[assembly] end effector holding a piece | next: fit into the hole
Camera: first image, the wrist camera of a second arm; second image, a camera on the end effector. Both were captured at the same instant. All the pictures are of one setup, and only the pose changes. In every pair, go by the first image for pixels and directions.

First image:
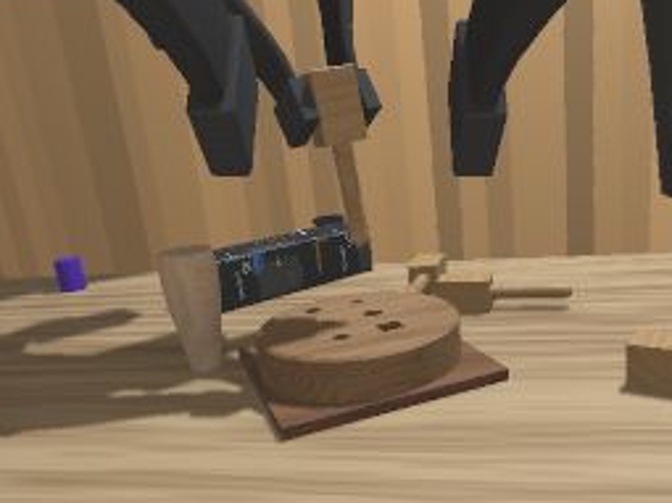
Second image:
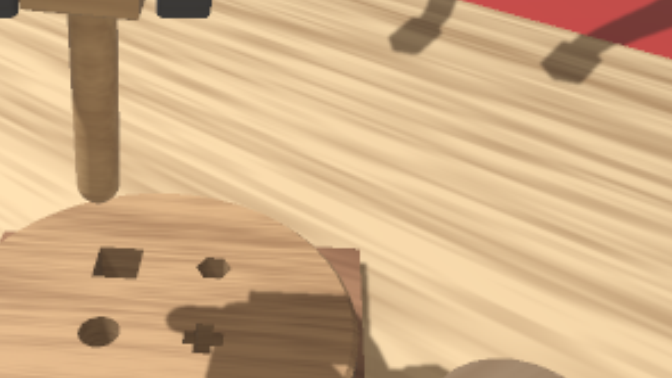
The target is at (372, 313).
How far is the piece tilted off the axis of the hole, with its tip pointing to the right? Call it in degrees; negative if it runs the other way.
5.2
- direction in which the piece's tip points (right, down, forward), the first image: [0.17, 0.94, 0.30]

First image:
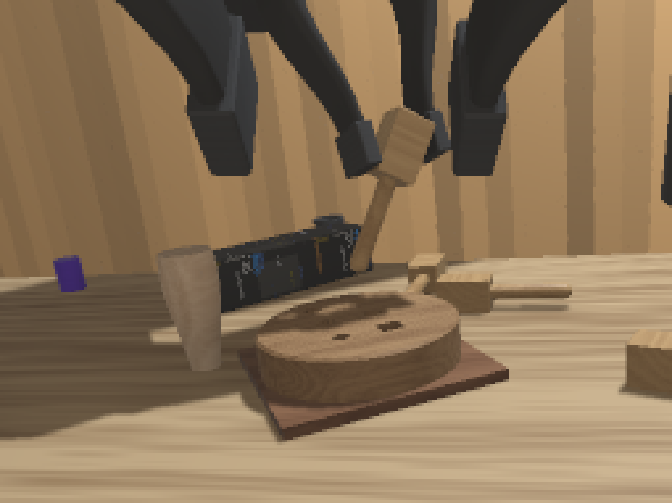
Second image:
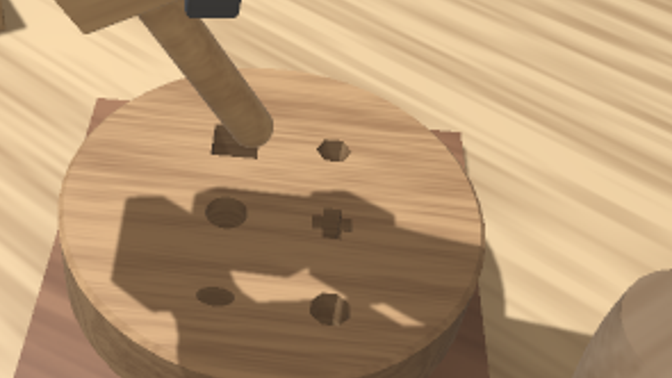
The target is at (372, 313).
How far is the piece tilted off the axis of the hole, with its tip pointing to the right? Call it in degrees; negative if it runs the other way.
-25.6
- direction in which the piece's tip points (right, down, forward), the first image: [-0.32, 0.95, -0.04]

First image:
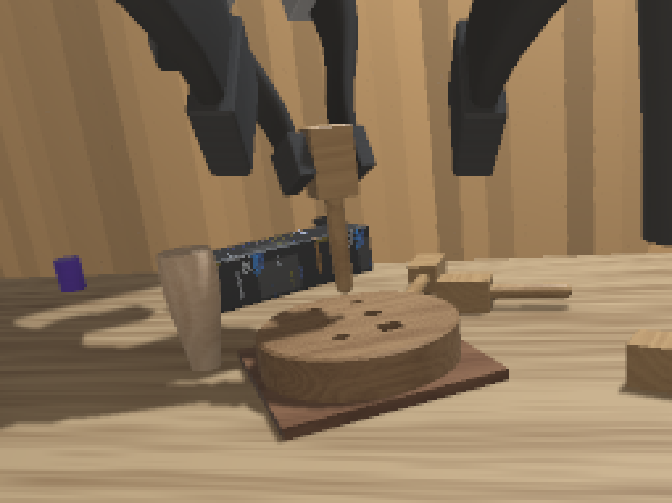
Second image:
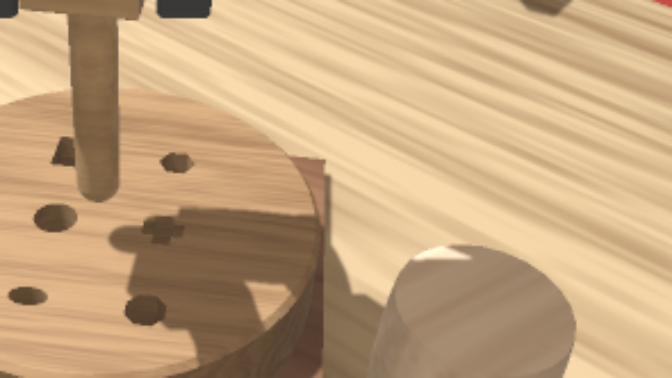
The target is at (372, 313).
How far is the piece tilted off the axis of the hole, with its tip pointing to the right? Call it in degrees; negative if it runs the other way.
0.1
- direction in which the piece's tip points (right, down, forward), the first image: [0.08, 0.95, 0.31]

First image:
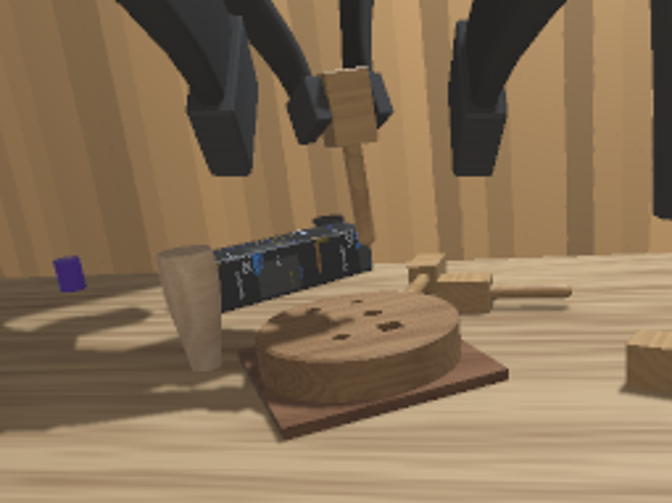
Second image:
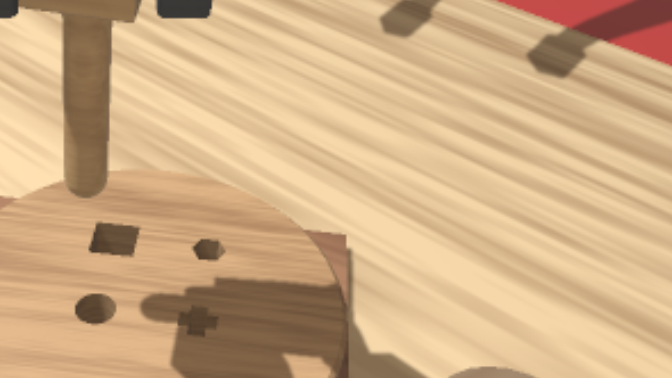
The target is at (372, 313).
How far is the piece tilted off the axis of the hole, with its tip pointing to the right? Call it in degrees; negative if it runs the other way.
3.0
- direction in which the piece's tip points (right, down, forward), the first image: [0.13, 0.94, 0.31]
